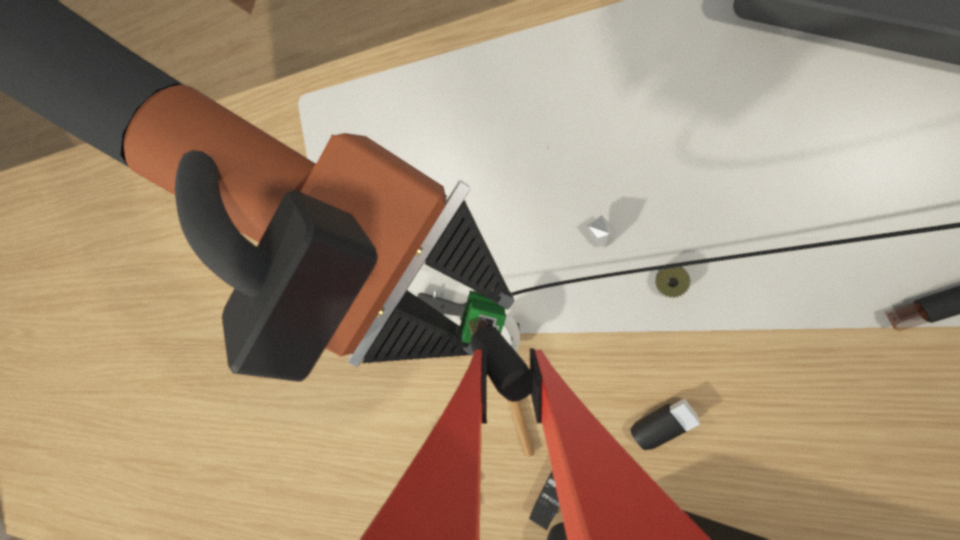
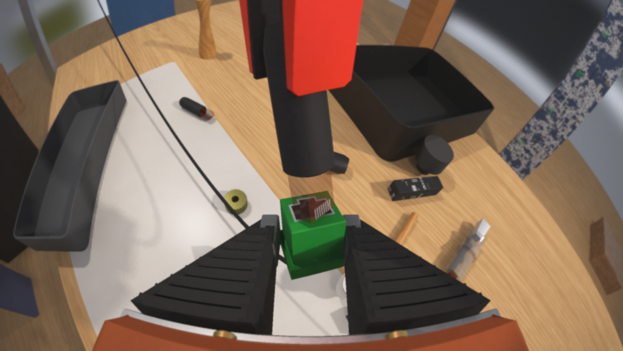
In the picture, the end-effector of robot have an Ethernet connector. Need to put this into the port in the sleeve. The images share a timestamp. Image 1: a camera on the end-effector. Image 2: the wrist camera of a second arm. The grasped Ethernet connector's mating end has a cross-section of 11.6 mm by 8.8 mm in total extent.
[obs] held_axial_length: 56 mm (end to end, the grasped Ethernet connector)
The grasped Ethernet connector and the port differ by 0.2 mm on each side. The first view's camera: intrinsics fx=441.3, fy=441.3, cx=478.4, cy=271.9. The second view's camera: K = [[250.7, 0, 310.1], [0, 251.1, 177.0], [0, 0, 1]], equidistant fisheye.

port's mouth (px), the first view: [484, 329]
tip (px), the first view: [477, 329]
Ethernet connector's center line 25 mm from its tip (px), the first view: [492, 350]
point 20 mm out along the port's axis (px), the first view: [485, 347]
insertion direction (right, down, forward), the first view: [-0.02, -0.26, 0.96]
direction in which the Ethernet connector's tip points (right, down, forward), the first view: [-0.27, -0.25, 0.93]
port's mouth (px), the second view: [311, 209]
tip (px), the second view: [315, 212]
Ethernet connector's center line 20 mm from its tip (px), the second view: [306, 151]
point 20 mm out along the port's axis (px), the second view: [312, 156]
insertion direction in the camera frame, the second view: [-0.01, 0.83, 0.56]
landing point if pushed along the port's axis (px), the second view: [315, 216]
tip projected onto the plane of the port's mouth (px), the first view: [477, 328]
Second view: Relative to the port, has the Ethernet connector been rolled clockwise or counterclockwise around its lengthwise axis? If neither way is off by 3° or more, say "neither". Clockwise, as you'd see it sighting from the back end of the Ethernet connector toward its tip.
counterclockwise
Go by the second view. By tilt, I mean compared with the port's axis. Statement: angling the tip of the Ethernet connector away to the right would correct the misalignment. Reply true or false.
false
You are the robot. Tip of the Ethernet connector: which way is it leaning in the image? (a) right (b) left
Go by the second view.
a
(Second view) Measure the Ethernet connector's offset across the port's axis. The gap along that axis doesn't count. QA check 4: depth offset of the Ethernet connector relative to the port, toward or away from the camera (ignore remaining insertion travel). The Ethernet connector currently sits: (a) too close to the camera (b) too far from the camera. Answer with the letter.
a
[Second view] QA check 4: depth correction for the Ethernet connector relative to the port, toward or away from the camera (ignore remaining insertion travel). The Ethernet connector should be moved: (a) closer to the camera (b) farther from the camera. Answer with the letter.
b
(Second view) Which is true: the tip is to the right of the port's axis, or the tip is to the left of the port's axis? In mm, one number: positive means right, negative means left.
+1.3
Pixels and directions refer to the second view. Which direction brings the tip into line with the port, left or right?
left
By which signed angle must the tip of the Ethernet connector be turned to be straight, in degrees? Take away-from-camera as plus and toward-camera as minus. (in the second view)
+12°
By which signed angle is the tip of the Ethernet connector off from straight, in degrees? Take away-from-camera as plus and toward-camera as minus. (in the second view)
-12°
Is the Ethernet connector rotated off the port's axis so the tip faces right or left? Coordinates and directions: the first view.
left
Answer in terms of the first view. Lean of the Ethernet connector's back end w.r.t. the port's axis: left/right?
right
